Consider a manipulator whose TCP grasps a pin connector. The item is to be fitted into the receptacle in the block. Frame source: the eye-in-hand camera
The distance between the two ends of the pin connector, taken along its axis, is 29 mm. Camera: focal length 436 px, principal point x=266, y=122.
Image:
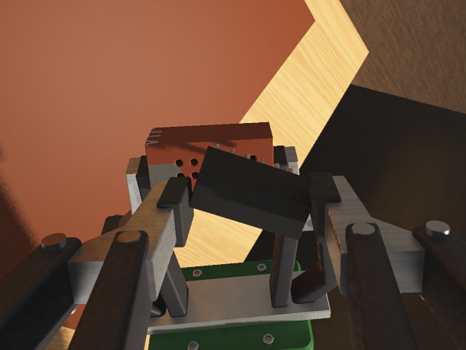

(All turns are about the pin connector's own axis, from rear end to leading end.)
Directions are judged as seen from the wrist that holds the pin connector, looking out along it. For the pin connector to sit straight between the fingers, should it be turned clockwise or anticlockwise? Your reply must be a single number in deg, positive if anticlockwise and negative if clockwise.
21

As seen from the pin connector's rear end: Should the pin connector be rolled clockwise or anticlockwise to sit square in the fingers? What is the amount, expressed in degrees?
anticlockwise, 21°

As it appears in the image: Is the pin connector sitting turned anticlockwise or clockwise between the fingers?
clockwise

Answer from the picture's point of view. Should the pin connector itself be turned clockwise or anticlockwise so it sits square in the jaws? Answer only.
anticlockwise
